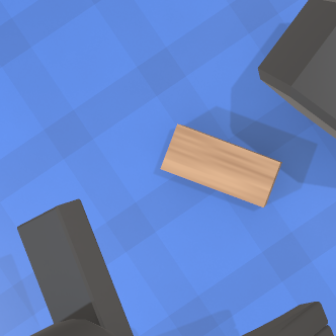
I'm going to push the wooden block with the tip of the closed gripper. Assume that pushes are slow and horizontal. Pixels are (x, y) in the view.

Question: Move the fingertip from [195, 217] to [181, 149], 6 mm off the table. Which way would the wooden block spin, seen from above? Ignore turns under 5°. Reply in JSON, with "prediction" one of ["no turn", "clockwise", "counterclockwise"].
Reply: {"prediction": "clockwise"}
